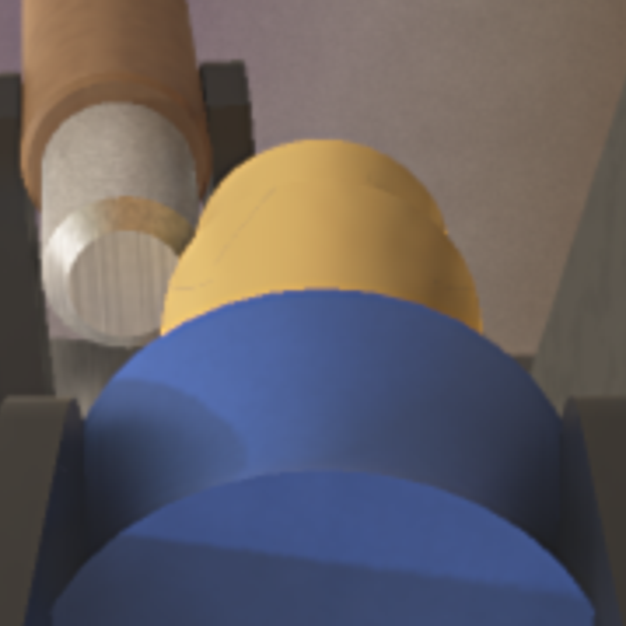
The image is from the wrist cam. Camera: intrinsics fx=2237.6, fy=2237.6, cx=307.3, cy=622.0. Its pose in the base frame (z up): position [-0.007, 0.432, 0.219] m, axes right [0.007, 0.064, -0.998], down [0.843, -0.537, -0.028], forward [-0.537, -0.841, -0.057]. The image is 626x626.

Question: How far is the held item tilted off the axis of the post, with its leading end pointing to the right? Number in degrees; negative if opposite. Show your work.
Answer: Leading end at (321, 258)
30 mm back along its center line: (322, 456)
If it were straight, that would be at (368, 456)
The difference has a component of 46.4 px to the left
At about 14.9 px/mm, that's 46.4 / 14.9 = 3.1 mm
Its rear end leans asin(3.1 / 30) = 6° that way, so its leading end points to the right
Answer: 6
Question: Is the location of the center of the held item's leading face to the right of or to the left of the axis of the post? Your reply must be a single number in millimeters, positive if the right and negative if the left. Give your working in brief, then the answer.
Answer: Leading end at (321, 258), post at (126, 284)
Gap along the axis ≈ 3.2 mm
Pushed straight on, it lands at (317, 240)
Its miss has a component of 195.6 px to the right
Scale that way ≈ 12.61 px/mm
Offset = 195.6 / 12.61 = 15.5 mm
Answer: 15.5
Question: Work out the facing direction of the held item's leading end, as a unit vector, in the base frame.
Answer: [-0.93, -0.38, -0.04]
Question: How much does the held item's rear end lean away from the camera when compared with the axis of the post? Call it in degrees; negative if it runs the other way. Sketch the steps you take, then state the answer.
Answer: If it were straight, the held item would be seen about 27° from end-on
It's seen about 26° from end-on
Its rear end leans 27 - 26 = 1° nearer to the camera, so its leading end points further from the camera
Answer: -1
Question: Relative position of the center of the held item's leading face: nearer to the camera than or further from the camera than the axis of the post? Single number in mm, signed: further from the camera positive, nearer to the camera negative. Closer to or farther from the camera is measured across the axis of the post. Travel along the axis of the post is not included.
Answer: -1.3
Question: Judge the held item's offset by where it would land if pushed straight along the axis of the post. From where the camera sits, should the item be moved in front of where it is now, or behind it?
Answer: behind
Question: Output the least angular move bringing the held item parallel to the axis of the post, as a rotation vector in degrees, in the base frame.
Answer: [-2, 6, 0]
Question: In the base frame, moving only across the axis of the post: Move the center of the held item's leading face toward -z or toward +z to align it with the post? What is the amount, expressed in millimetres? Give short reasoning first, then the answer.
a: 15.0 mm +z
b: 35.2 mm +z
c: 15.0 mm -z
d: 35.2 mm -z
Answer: Move to the right ≈ -15.5 mm, along [-0.13, 0.13, -0.98]
Move further from the camera ≈ 1.3 mm, along [0.36, -0.91, -0.17]
z: -15.5 × -0.98 + 1.3 × -0.17 = 15.0 mm
Answer: a
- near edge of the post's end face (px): (116, 231)
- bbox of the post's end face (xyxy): [67, 231, 184, 336]
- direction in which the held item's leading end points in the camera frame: [0.00, -0.58, 0.82]
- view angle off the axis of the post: 27 deg
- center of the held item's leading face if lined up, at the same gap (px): (128, 303)
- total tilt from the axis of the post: 6 deg
